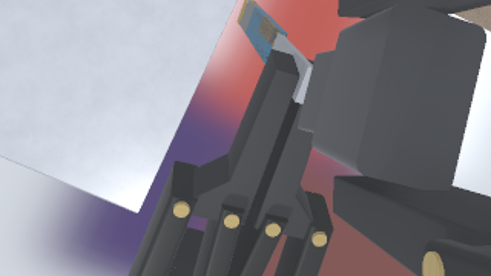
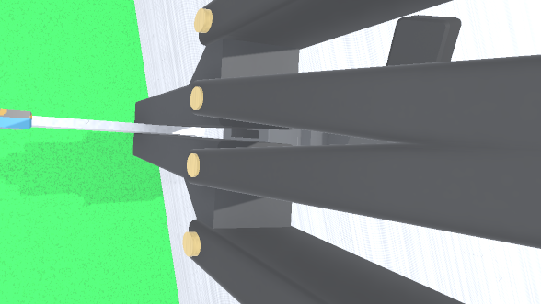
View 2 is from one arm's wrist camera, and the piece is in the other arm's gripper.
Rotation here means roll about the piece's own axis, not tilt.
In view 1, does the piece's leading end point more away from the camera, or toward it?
Away
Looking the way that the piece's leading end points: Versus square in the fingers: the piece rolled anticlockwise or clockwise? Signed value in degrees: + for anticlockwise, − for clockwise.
-13
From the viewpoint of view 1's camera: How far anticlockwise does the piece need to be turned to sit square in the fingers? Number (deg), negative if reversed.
13
